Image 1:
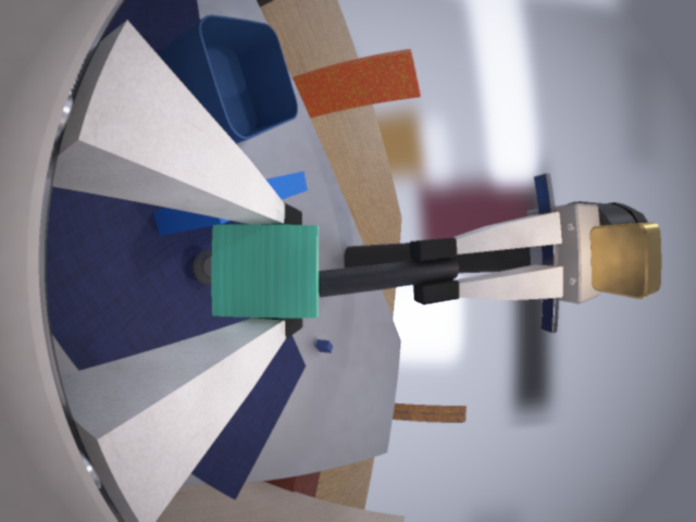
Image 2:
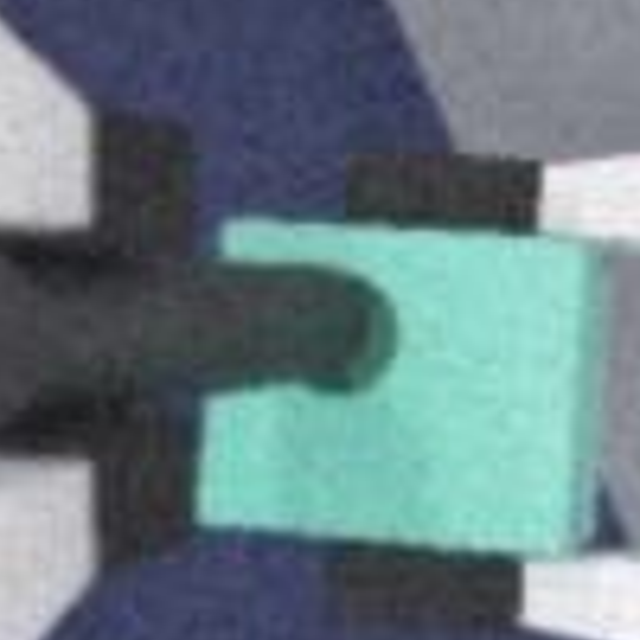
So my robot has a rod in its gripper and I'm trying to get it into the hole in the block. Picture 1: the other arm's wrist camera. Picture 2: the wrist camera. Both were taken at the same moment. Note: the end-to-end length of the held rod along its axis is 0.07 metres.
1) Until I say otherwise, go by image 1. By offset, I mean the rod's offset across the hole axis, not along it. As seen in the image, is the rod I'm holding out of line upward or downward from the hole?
downward
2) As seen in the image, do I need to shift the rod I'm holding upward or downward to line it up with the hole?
upward
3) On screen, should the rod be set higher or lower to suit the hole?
higher
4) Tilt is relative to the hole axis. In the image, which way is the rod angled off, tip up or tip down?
Tip down
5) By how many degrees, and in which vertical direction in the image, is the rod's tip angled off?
6° down
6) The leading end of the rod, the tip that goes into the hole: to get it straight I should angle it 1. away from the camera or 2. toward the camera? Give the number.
1
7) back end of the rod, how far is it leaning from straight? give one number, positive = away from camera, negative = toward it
+4°
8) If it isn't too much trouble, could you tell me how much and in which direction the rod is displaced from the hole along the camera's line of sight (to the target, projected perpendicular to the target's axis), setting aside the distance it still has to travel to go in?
2.1 mm away from the camera
